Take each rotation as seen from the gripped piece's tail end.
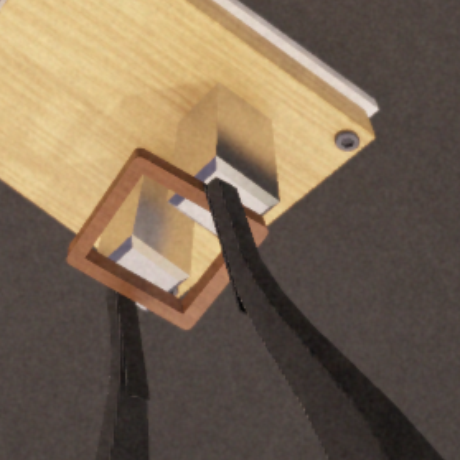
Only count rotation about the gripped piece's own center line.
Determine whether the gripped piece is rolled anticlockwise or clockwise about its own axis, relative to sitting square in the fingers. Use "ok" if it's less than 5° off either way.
Anticlockwise
